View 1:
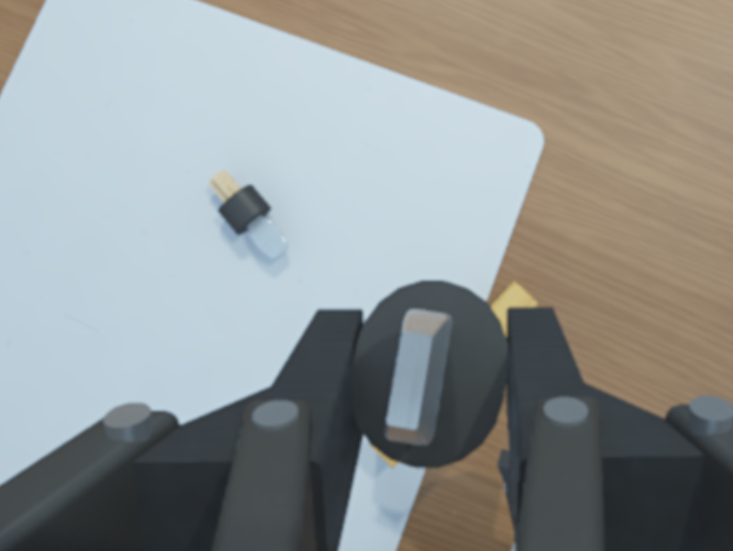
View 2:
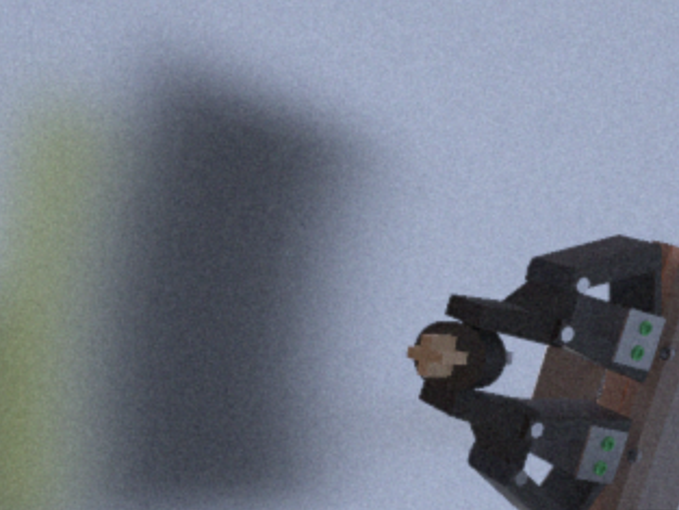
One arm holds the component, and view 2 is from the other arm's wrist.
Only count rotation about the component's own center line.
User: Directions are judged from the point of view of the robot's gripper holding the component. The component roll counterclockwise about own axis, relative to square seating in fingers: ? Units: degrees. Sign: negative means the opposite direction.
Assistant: -9
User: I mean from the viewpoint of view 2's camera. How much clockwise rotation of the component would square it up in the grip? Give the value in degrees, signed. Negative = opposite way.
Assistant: 9
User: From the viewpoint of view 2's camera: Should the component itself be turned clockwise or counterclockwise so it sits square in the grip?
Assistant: Clockwise
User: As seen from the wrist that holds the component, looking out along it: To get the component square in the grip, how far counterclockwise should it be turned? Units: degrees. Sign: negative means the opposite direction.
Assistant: 9
